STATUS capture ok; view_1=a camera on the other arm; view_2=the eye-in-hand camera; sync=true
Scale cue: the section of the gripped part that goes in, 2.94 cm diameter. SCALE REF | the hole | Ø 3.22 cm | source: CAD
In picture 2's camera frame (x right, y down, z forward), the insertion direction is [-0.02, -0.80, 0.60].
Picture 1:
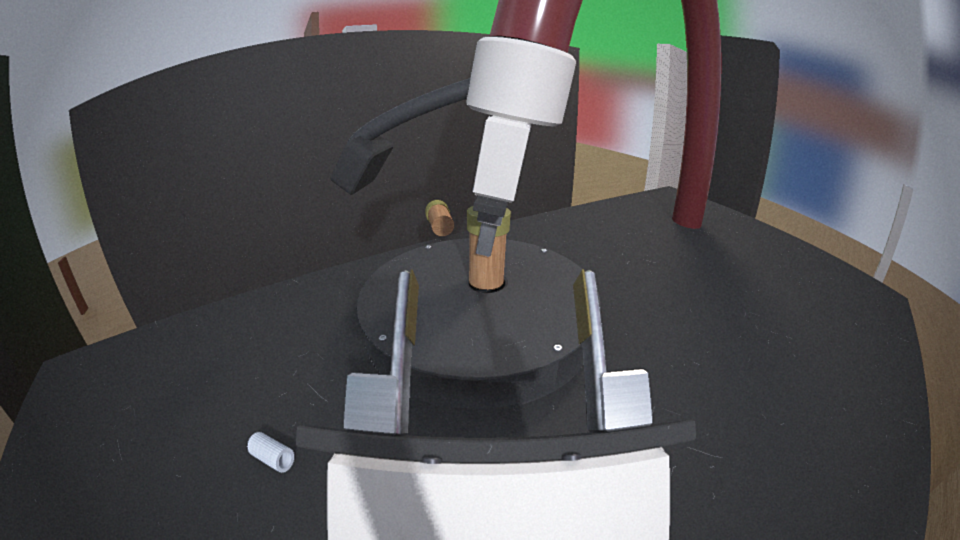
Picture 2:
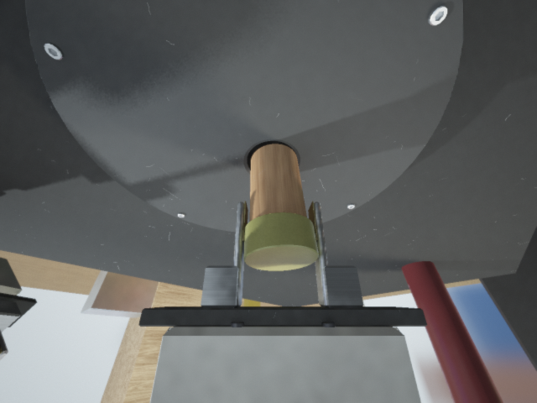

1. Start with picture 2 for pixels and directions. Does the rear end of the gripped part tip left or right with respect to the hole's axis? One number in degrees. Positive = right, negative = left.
1

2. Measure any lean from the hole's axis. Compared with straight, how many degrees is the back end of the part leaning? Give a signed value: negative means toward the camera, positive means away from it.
+2°
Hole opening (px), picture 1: (487, 281)
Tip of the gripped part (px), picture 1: (486, 280)
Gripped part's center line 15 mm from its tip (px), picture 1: (486, 264)
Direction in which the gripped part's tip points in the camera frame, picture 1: [-0.02, 0.88, 0.48]
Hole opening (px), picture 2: (272, 162)
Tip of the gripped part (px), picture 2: (274, 162)
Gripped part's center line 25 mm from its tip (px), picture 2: (276, 194)
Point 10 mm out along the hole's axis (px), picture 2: (272, 174)
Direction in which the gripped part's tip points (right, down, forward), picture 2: [-0.04, -0.82, 0.57]
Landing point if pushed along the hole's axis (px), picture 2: (274, 161)
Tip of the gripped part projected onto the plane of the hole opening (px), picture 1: (486, 281)
